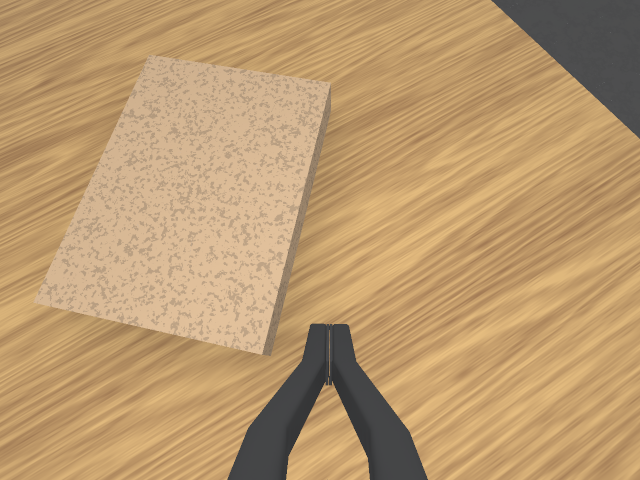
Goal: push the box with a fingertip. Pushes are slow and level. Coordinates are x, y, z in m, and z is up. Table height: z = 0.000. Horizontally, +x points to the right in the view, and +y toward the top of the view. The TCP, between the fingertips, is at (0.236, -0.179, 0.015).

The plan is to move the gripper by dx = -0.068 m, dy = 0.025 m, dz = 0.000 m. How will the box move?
It slides, and turns clockwise by about 25° (seen from above).

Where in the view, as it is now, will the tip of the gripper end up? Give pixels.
(186, 281)

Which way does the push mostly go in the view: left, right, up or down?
left

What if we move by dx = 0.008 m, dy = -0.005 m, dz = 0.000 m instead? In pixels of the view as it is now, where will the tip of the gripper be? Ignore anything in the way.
(348, 347)

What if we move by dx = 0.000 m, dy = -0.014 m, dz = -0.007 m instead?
(329, 369)
